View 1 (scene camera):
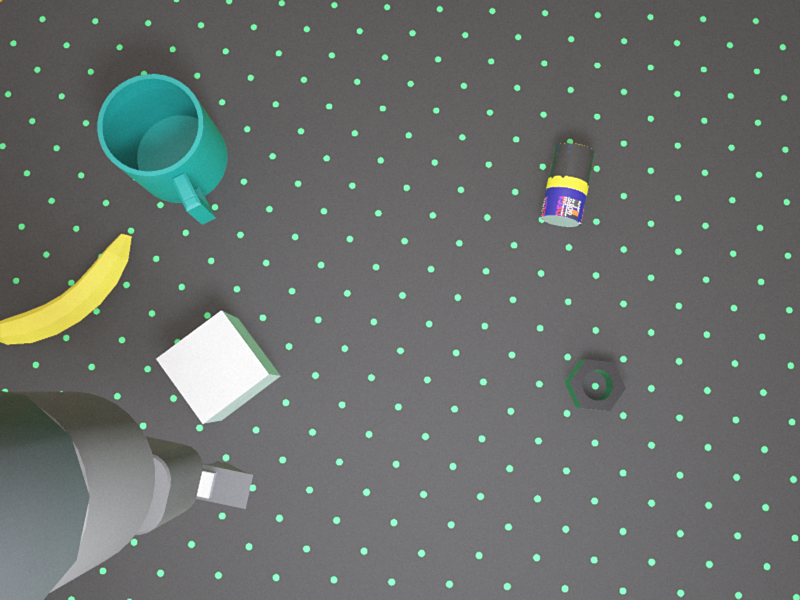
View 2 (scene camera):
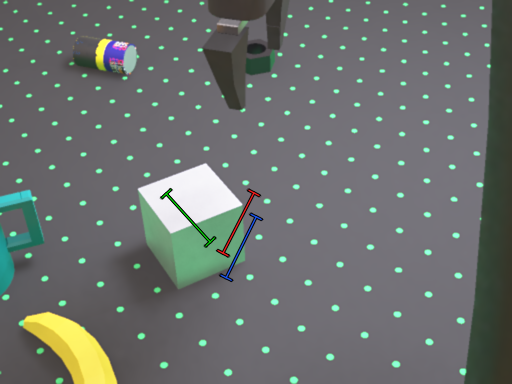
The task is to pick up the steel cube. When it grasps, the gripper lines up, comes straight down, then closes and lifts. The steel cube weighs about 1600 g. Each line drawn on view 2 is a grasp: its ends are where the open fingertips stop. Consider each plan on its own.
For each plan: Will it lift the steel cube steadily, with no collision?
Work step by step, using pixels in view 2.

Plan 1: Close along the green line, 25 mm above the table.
Open fingertips: [166, 193] and [210, 241]
Way in: a finger hits the steel cube at [212, 207].
Answer: No.

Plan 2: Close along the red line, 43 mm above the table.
Open fingertips: [223, 253] and [253, 192]
Way in: clear.
The fingers overlap it by 16 mm from their tips.
They meet a corner or a slope.
That's too steep for friction to hold.
Answer: No.
